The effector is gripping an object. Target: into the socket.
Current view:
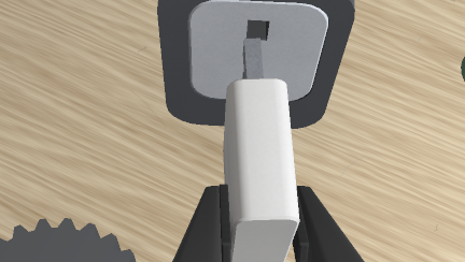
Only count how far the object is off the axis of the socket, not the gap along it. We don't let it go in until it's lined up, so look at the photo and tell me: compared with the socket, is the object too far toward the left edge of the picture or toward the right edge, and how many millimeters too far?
Toward the left edge, 1.4 mm

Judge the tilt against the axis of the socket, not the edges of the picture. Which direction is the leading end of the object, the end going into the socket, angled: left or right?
left

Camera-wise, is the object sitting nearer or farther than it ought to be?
farther

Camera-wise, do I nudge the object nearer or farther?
nearer
